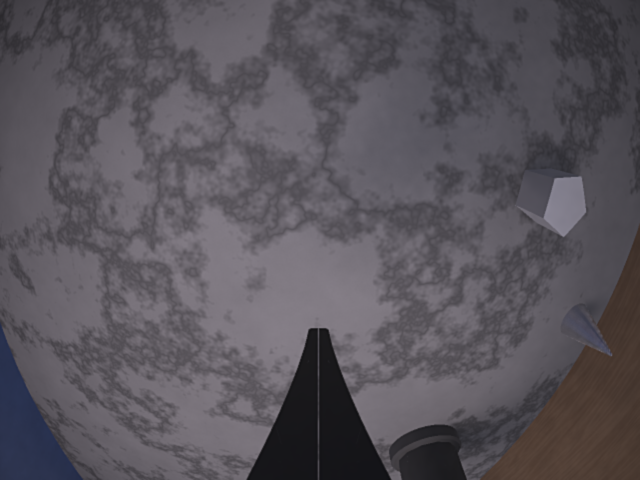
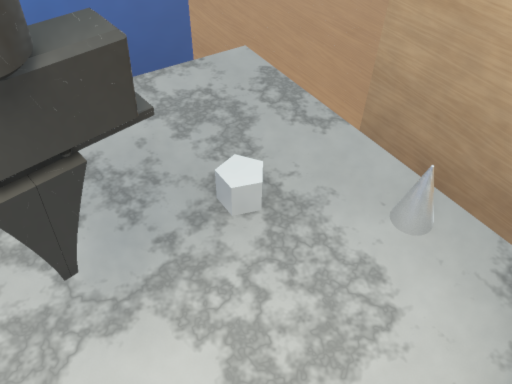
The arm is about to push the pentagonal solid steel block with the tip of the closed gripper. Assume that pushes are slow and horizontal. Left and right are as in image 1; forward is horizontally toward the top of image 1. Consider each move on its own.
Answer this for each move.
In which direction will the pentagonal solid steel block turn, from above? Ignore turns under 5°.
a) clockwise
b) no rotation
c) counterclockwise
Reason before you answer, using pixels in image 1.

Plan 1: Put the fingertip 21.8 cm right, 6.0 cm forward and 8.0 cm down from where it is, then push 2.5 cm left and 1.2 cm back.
Center of mass: (551, 198)
Path: (583, 188) to (561, 201)
Looking along the push, its line passes 0.6 cm left of the center of mass.
Pushing on the left turns it clockwise.
Answer: a

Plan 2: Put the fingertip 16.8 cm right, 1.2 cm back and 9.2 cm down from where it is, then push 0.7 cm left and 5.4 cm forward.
Center of mass: (551, 198)
Path: (517, 264) to (522, 201)
Looking along the push, its line passes 2.2 cm left of the center of mass.
Pushing on the left turns it clockwise.
Answer: a

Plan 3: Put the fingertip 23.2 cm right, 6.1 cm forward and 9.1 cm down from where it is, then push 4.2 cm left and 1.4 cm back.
Center of mass: (551, 198)
Path: (584, 186) to (550, 199)
Looking along the push, its line passes 0.5 cm left of the center of mass.
Pushing on the left turns it clockwise.
Answer: a

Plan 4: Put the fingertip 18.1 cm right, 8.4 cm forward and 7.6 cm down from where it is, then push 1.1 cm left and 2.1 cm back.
Center of mass: (551, 198)
Path: (560, 154) to (547, 179)
Looking along the push, its line passes 1.8 cm right of the center of mass.
Pushing on the right turns it counterclockwise.
Answer: c

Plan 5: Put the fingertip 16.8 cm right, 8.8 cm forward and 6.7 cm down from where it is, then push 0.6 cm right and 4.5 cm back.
Center of mass: (551, 198)
Path: (557, 148) to (555, 209)
Looking along the push, its line passes 0.8 cm right of the center of mass.
Pushing on the right turns it counterclockwise.
Answer: c

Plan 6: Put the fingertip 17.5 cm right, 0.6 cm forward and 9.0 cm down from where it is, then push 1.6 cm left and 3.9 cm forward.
Center of mass: (551, 198)
Path: (530, 245) to (523, 198)
Looking along the push, its line passes 2.2 cm left of the center of mass.
Pushing on the left turns it clockwise.
Answer: a

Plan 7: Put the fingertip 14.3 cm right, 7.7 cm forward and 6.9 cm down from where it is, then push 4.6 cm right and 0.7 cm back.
Center of mass: (551, 198)
Path: (528, 159) to (571, 175)
Looking along the push, its line passes 2.2 cm left of the center of mass.
Pushing on the left turns it clockwise.
Answer: a
